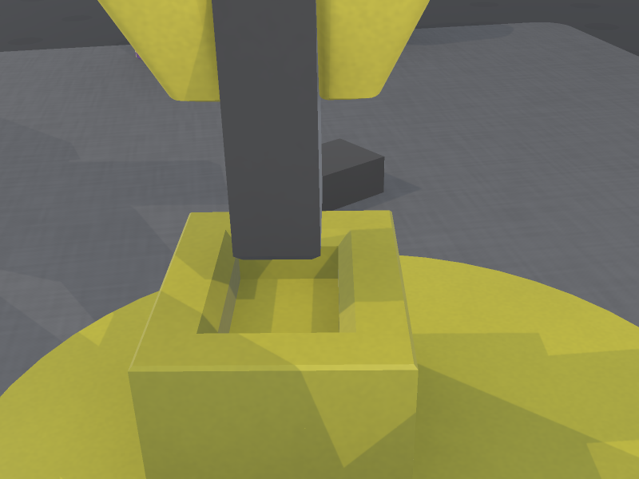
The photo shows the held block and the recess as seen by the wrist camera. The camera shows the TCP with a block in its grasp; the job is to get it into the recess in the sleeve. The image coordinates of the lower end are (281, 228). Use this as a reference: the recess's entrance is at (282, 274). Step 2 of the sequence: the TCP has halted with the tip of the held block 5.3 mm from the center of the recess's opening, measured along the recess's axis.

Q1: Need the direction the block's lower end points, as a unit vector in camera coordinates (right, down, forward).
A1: [0.02, 0.89, 0.46]

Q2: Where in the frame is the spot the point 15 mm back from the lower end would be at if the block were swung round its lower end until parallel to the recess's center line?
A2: (275, 105)

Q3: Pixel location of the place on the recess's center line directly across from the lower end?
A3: (280, 235)

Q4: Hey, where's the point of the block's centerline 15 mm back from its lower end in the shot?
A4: (275, 105)

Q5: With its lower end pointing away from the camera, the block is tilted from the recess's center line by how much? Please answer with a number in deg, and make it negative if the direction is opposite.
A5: 0.0

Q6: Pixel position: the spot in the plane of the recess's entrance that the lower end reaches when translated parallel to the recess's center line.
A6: (283, 267)

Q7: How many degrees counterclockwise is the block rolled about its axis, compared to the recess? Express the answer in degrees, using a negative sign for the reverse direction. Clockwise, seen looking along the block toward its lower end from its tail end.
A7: 0.0

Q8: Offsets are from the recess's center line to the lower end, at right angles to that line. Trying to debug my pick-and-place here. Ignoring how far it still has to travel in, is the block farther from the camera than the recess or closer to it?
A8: Farther

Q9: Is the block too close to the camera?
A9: No.

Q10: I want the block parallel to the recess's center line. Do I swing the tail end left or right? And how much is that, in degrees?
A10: 0.0°

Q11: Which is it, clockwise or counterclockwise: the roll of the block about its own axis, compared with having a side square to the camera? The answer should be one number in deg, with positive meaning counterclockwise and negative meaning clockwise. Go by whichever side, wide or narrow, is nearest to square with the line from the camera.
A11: -4.6

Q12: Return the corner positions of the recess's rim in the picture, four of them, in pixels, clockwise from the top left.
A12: (236, 235), (337, 234), (339, 323), (215, 324)
